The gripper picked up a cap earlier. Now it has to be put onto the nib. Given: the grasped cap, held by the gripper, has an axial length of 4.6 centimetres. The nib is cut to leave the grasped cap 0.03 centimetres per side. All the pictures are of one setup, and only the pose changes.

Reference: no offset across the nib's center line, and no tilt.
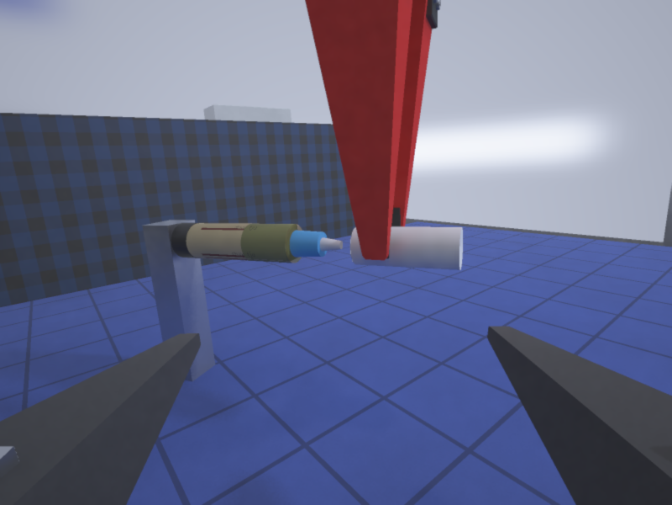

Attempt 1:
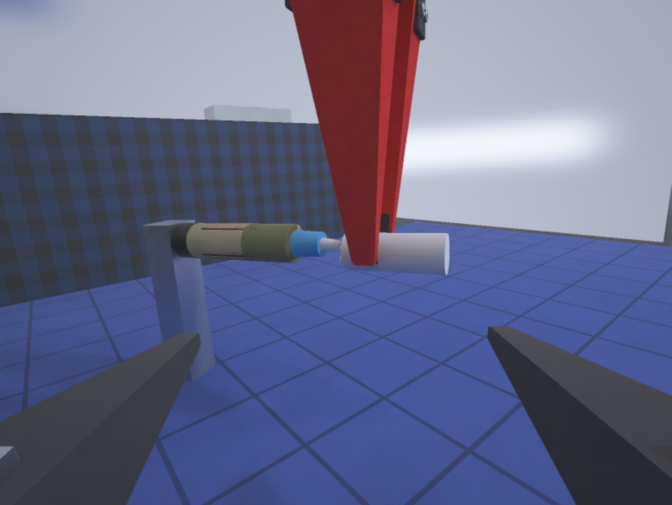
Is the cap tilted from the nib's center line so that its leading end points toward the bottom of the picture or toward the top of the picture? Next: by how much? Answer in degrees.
Down, 1°
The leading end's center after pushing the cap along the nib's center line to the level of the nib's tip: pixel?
[343, 251]
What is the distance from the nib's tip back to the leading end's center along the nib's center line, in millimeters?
1.8 mm

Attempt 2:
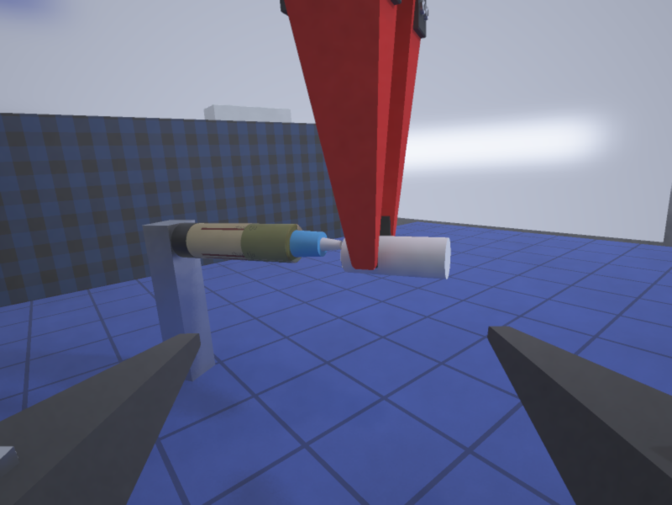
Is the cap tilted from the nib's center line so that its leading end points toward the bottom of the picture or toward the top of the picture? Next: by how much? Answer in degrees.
0°
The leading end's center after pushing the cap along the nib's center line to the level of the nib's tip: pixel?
[343, 253]
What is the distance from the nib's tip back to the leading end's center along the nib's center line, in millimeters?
2.2 mm

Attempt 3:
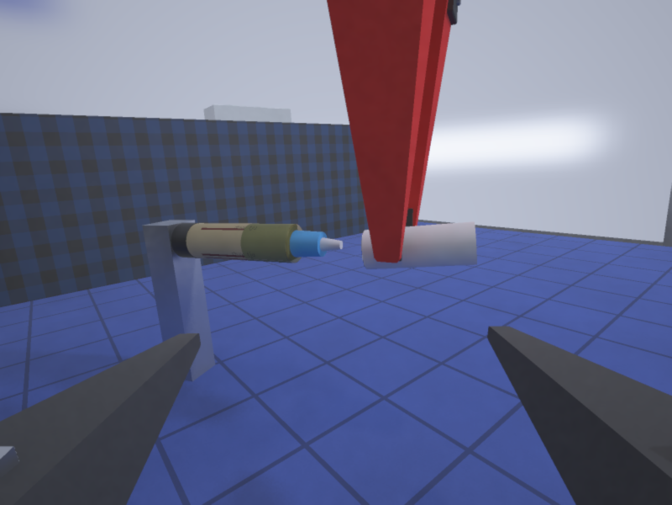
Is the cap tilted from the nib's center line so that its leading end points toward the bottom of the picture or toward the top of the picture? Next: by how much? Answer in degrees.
Down, 5°
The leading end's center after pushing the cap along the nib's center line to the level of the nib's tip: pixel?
[338, 248]
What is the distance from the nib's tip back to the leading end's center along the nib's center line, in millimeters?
13.4 mm

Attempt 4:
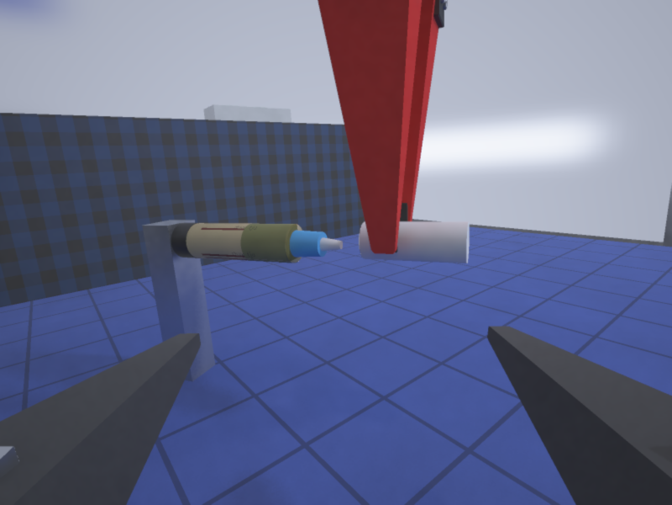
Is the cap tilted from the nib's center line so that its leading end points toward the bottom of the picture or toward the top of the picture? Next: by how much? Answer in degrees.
0°
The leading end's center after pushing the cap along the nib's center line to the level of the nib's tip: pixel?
[345, 239]
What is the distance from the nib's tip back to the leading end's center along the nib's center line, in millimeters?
9.9 mm

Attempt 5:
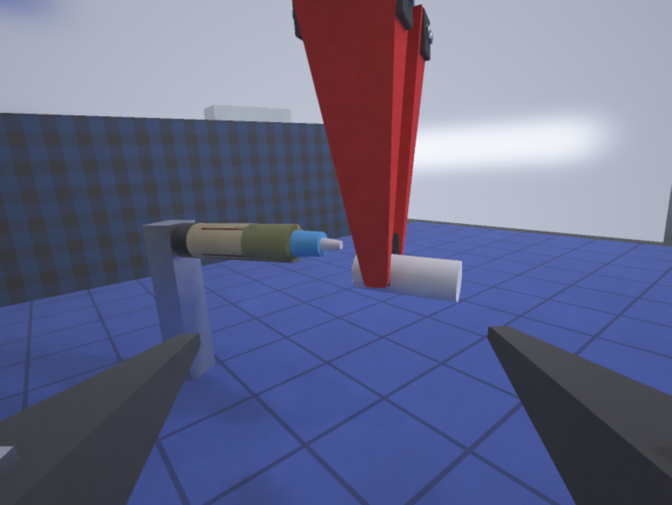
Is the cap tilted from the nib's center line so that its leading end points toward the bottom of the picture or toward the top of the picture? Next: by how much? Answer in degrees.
Up, 3°
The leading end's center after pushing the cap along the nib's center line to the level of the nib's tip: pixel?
[344, 268]
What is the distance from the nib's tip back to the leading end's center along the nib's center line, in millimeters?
7.1 mm
